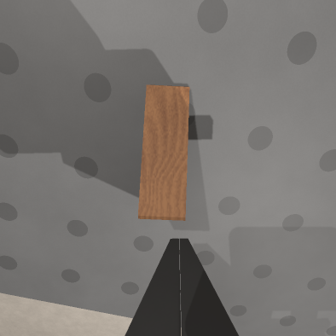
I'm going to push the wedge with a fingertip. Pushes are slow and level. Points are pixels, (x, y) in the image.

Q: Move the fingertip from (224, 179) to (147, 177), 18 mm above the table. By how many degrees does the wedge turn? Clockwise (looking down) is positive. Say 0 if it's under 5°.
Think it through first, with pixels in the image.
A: In the image, it goes mostly left.
The center of mass is at (165, 160).
The push's line passes below the center of mass.
Pushing left, below the center of mass, turns it clockwise.
Answer: 36
